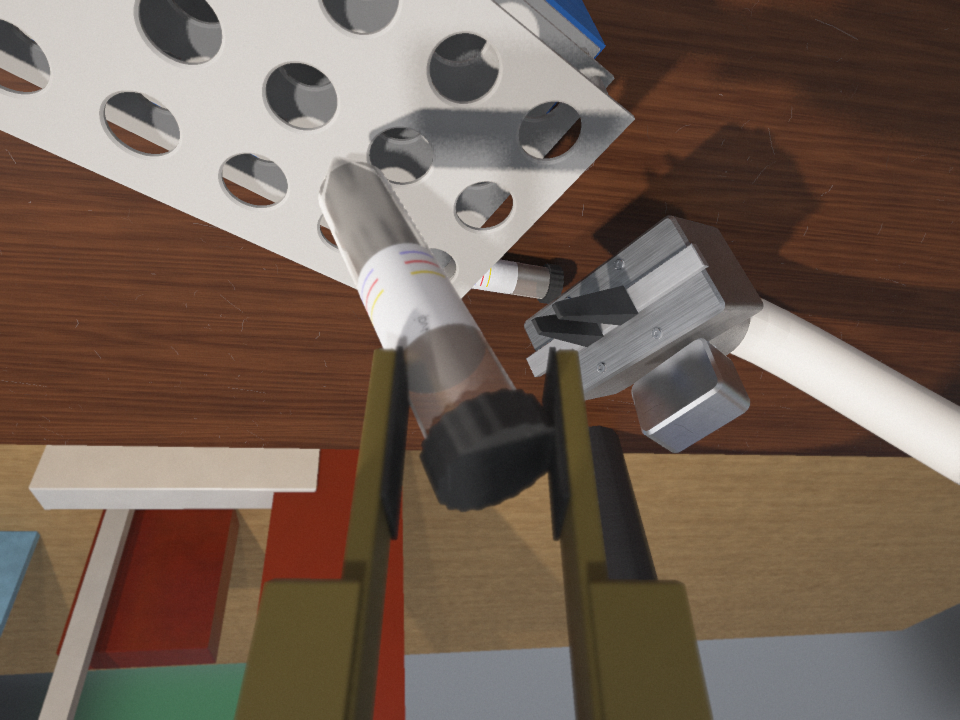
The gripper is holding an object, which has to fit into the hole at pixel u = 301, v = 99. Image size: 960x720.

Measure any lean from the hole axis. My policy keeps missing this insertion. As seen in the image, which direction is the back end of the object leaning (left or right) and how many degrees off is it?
Right, 17 degrees
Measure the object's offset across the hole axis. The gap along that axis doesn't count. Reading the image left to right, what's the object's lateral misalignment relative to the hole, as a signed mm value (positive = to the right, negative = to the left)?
+14.2 mm
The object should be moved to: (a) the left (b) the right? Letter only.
a
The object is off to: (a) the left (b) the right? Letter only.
b
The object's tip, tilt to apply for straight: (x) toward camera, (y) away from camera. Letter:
x
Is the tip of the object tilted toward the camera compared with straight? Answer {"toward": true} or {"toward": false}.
{"toward": false}
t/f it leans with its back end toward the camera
true
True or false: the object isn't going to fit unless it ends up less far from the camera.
True
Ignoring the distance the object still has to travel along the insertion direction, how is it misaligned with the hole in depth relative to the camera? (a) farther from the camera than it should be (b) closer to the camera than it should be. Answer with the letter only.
a
